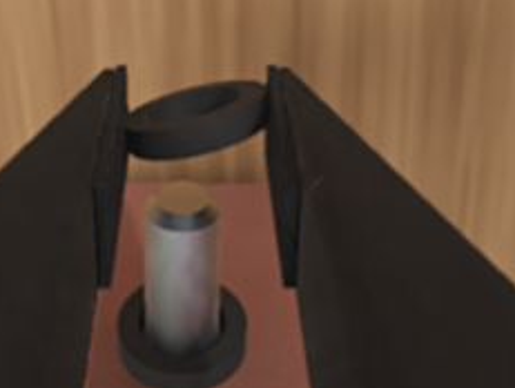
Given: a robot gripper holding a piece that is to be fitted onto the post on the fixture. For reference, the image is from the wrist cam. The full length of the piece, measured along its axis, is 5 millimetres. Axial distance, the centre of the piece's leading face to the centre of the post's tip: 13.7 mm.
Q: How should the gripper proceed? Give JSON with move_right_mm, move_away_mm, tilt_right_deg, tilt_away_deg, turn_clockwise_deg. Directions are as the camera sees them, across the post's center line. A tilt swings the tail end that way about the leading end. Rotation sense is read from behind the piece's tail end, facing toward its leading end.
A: {"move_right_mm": -2.8, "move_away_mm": 1.9, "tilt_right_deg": 14, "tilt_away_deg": -16, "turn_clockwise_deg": 0}
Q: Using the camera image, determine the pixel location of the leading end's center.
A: (200, 133)
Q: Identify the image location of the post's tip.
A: (182, 197)
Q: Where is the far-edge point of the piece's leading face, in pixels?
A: (204, 112)
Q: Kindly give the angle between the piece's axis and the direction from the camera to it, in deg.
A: 74
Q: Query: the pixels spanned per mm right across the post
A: 6.0
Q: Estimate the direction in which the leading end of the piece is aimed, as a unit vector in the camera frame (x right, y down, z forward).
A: [0.24, 0.97, 0.11]
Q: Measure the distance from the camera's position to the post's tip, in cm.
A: 14.2 cm
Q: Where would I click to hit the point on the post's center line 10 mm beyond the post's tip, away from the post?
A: (183, 146)
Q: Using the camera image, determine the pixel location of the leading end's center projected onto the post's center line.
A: (183, 126)
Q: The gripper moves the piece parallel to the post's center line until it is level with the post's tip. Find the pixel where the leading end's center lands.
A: (199, 204)
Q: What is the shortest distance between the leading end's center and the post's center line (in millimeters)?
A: 3.4
